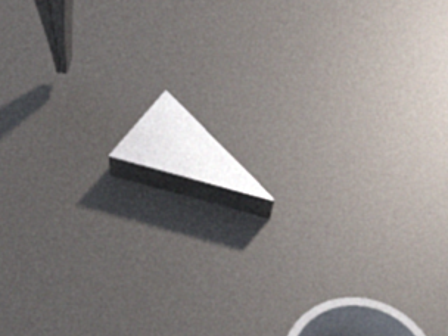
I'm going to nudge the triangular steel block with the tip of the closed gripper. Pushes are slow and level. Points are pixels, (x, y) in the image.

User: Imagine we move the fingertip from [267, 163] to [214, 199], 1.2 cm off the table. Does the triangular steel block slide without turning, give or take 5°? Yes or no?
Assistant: No

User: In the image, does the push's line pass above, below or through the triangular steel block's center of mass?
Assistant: Below it

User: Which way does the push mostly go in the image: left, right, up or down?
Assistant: left
